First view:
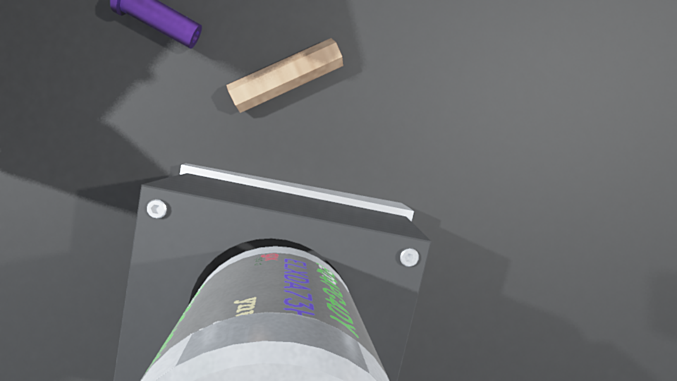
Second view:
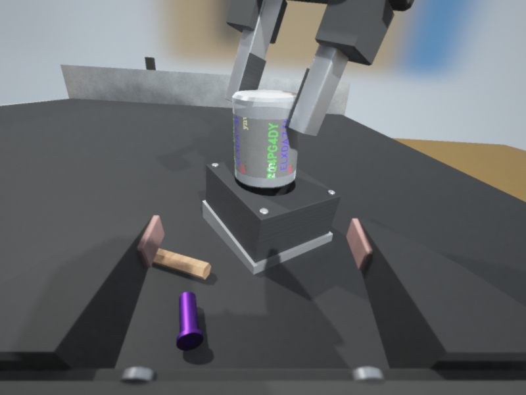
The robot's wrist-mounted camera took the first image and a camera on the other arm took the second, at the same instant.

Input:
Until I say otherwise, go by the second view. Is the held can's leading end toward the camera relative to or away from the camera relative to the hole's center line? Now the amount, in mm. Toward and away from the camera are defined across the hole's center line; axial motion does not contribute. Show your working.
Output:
The second view: leading end at (265, 176), hole at (265, 180)
The first view: leading end at (274, 325), hole at (270, 318)
Let g be the gap along the axis, d the offset away from the second view's camera, and s the offset to the right in the second view
s ≈ -0.5 mm
In the second view it looks 2.8 mm out along the axis: 0.89 g + 0.45 d = 2.8
In the first view it looks 1.6 mm across the axis (right is positive): 0.84 d - 0.54 s = 1.6
Solving: g = 2.3 mm, d = 1.6 mm
Answer: away, 1.6 mm
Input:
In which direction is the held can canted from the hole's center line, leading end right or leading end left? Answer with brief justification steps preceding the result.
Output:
Leading end at (265, 176)
50 mm back along its center line: (267, 108)
If it were straight, that would be at (274, 109)
The difference has a component of 7.7 px left
At about 1.49 px/mm, that's 7.7 / 1.49 = 5.2 mm
Its back end leans asin(5.2 / 50) = 6° that way, so its leading end points right
Answer: right
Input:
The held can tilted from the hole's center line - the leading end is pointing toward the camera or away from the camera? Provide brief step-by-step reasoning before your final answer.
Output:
If it were straight, the held can would be seen about 64° from end-on
It's seen about 66° from end-on
Its back end leans 66 - 64 = 2° away from the camera, so its leading end points toward the camera
Answer: toward
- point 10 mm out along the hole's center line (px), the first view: (265, 335)
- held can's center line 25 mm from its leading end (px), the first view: (271, 373)
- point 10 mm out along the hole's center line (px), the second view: (267, 168)
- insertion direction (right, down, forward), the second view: [-0.12, 0.85, 0.51]
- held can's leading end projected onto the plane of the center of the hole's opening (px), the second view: (264, 179)
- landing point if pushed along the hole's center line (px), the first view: (275, 321)
